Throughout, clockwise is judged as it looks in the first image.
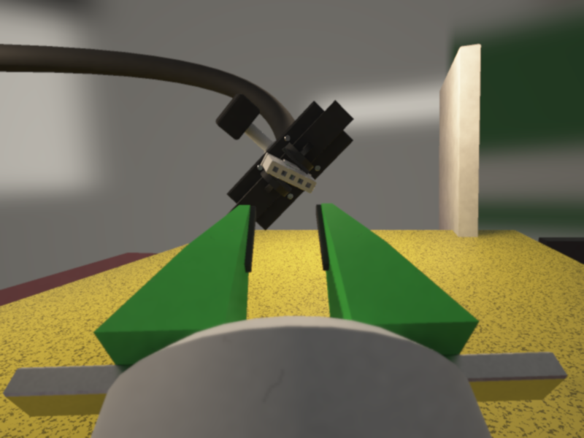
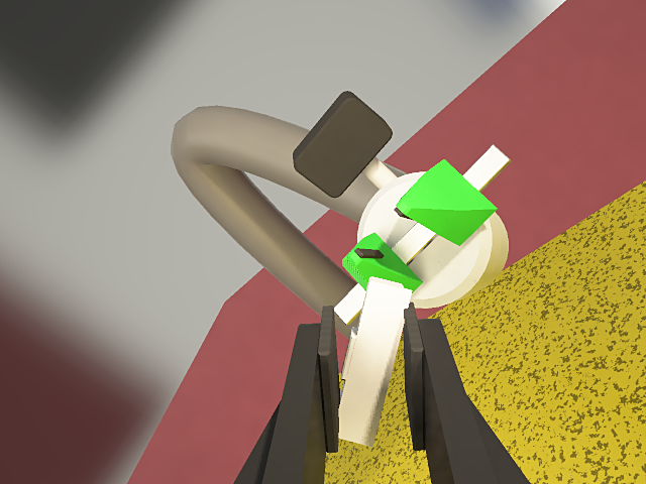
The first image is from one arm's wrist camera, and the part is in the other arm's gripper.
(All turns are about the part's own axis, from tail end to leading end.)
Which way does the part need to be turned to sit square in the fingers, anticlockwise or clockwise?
clockwise
